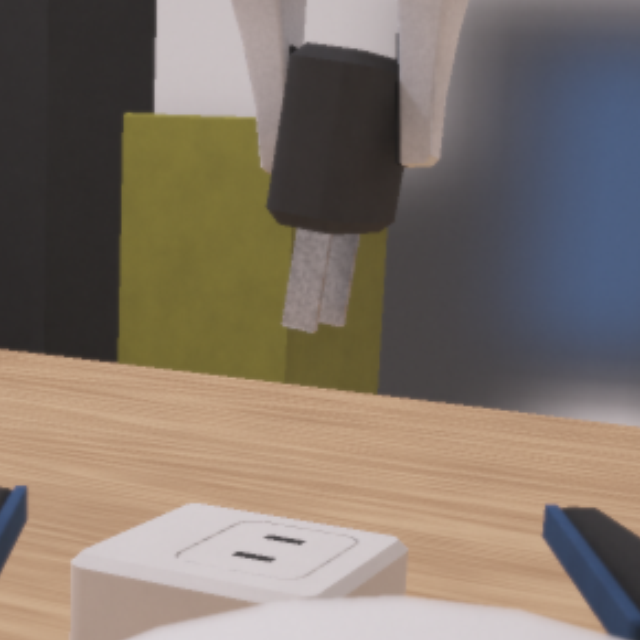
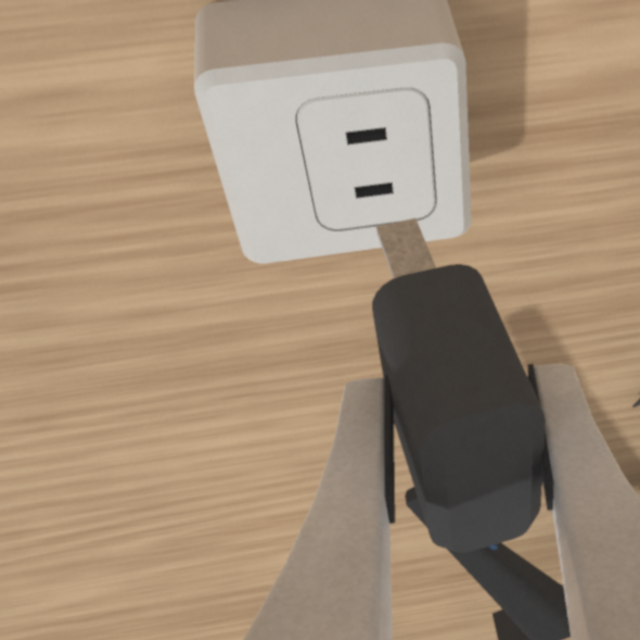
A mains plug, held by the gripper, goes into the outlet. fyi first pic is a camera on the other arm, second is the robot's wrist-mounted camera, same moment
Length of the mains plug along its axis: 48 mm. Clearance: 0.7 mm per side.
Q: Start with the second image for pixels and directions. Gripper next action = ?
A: Tilt the mains plug's tail end 7° left, pivoting on its tip. Move the mains plug 2 mm left and 11 mm away from the camera. Then slide it straight in.
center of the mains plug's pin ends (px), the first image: (313, 326)
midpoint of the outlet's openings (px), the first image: (269, 548)
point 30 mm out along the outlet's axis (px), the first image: (276, 383)
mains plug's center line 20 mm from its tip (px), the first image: (331, 216)
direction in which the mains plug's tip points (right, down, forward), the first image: [-0.15, 0.96, 0.23]
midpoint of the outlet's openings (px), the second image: (370, 164)
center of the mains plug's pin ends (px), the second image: (399, 255)
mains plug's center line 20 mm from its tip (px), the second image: (432, 342)
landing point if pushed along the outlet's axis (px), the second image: (373, 114)
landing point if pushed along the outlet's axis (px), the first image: (303, 535)
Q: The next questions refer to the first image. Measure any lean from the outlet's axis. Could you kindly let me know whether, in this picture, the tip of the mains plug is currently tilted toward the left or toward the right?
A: The tip is tilted toward the left.
